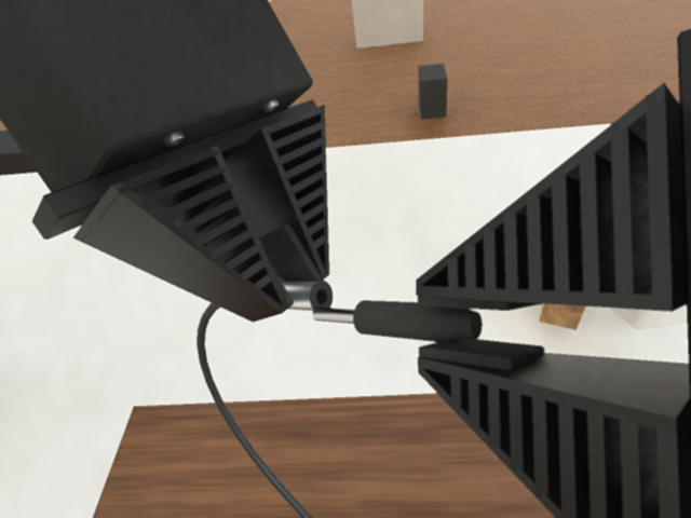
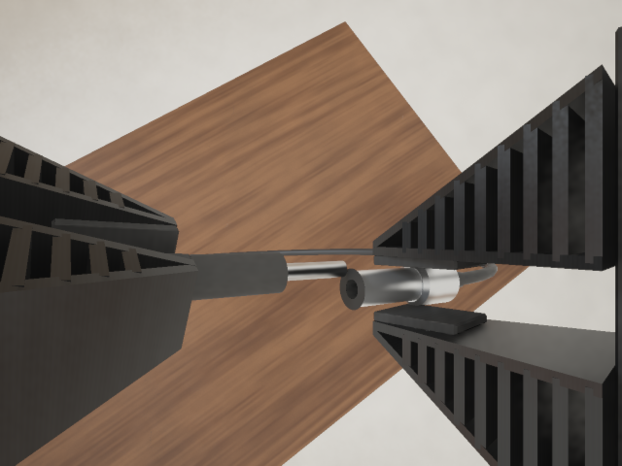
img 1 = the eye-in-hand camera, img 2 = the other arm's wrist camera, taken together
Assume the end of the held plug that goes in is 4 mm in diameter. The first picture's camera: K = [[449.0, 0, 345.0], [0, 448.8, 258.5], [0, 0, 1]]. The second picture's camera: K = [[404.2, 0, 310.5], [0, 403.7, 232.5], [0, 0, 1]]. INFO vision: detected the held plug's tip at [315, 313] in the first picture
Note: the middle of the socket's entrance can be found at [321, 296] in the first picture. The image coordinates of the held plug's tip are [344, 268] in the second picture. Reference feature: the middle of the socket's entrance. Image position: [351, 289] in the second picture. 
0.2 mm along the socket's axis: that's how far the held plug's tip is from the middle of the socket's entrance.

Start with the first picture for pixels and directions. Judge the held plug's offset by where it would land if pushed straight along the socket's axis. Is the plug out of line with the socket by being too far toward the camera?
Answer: Yes

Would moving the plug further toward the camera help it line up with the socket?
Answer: No

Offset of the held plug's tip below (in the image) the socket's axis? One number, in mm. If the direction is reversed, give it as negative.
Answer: 5.0

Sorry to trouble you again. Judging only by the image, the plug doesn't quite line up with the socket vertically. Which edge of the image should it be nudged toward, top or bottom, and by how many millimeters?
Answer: Top, 5.0 mm
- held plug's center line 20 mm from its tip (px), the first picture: [369, 317]
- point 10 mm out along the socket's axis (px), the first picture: [347, 297]
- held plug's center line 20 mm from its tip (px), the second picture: [270, 272]
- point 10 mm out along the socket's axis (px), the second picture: [316, 292]
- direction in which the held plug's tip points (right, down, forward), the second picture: [0.85, 0.00, 0.52]
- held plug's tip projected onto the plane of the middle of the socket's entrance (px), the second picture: [344, 268]
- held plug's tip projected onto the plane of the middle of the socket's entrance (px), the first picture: [315, 313]
